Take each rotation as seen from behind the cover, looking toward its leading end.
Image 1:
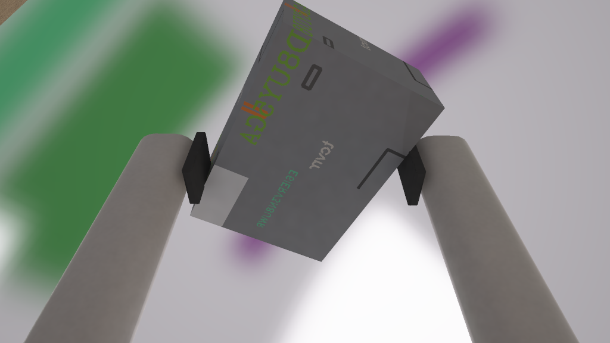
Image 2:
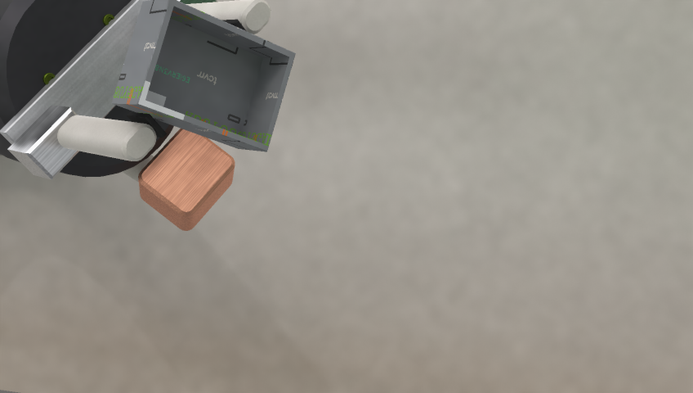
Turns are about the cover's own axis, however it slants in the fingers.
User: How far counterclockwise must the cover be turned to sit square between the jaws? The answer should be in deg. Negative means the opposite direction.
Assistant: 27
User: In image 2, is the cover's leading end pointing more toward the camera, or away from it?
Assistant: Toward
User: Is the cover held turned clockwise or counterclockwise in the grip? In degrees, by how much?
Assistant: Clockwise, 27 degrees
